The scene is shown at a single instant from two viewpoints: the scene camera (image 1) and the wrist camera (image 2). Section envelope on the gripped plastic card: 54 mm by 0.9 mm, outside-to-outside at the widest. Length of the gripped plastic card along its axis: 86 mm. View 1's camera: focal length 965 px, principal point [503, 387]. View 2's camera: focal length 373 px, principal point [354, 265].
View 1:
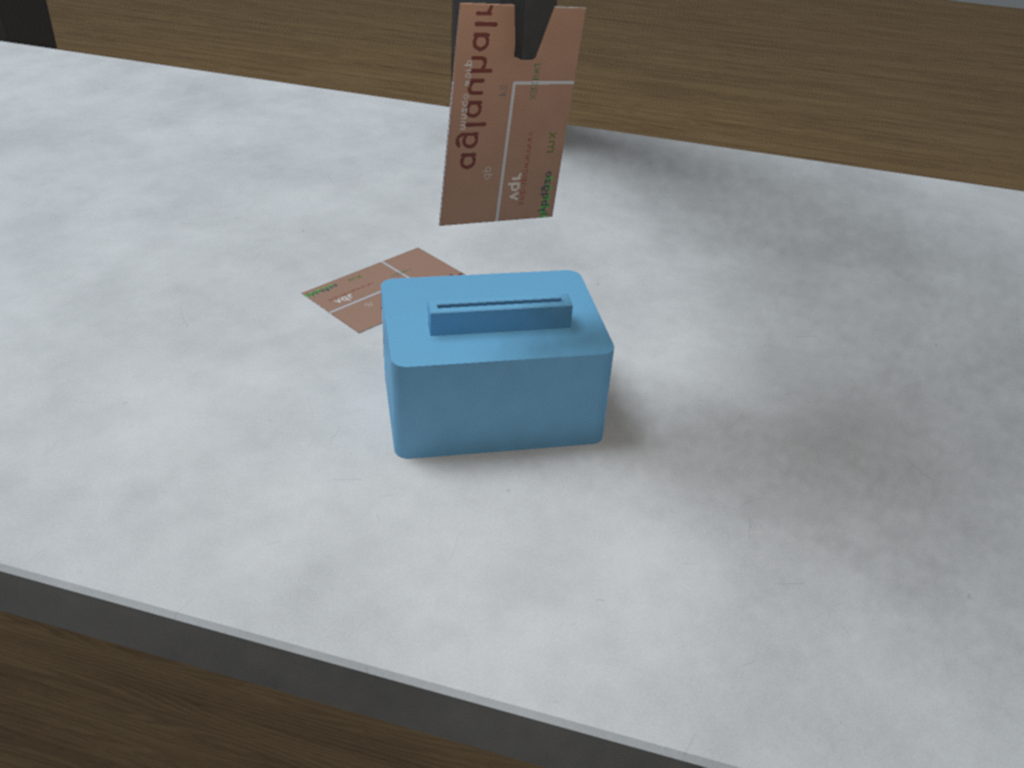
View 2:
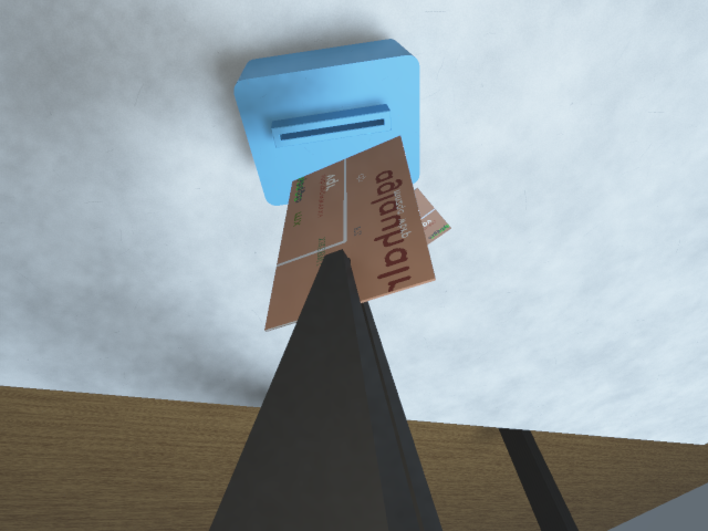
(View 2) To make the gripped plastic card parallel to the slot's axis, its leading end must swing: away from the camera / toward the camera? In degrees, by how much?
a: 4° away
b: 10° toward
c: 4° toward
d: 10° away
a
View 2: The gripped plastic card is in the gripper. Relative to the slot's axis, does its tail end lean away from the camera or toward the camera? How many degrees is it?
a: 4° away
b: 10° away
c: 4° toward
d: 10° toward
a
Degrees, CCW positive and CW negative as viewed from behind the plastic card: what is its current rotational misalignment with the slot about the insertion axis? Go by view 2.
18°
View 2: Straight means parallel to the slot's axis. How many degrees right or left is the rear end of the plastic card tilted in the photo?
6° left.
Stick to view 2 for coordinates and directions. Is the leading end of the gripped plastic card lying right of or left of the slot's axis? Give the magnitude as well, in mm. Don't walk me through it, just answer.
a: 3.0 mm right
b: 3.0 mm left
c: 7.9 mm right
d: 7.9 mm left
a
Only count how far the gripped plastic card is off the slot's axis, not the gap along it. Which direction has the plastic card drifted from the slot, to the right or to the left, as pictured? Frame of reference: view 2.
It has drifted to the right.
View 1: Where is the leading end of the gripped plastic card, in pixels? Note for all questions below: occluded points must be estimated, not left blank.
[497, 221]
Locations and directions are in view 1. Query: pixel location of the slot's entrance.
[500, 302]
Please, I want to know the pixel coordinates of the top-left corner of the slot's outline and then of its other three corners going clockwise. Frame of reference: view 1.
[437, 304], [561, 297], [563, 301], [437, 308]
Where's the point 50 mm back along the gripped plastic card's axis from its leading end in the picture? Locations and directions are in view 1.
[512, 101]
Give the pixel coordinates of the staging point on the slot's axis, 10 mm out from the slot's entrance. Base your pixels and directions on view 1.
[501, 283]
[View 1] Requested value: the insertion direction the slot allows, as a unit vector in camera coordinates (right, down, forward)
[-0.04, 0.81, 0.59]
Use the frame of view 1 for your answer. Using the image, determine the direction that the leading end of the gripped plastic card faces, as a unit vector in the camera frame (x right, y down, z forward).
[-0.12, 0.85, 0.51]
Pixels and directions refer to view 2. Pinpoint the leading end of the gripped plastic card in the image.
[344, 159]
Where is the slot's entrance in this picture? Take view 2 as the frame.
[332, 129]
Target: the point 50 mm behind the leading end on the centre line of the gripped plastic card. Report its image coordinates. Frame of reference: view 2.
[344, 228]
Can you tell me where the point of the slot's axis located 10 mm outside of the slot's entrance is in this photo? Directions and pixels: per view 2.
[333, 136]
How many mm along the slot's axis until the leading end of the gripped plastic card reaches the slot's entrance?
40.0 mm
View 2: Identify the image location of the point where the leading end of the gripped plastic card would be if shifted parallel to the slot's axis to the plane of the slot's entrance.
[337, 128]
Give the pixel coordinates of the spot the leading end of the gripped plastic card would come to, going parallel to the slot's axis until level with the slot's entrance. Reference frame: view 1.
[493, 303]
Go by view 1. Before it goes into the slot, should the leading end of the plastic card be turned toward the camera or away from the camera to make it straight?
away
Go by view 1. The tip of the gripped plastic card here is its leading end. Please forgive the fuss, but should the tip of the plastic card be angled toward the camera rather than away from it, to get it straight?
No
